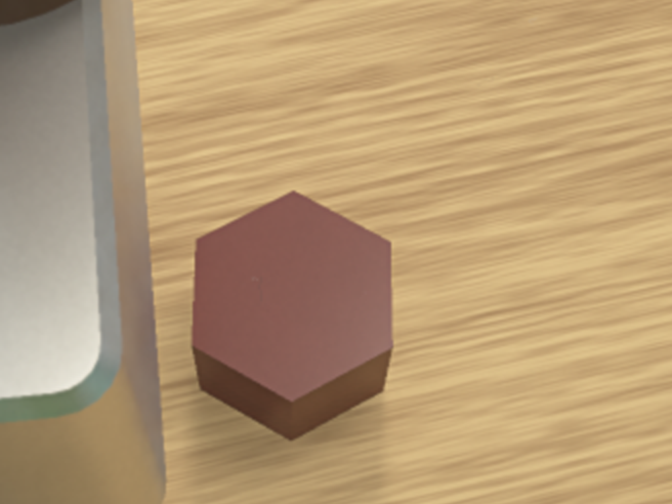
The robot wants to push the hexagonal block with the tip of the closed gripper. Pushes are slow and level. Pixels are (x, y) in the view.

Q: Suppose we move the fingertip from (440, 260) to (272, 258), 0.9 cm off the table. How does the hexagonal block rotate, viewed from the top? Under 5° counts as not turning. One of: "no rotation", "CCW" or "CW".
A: CCW
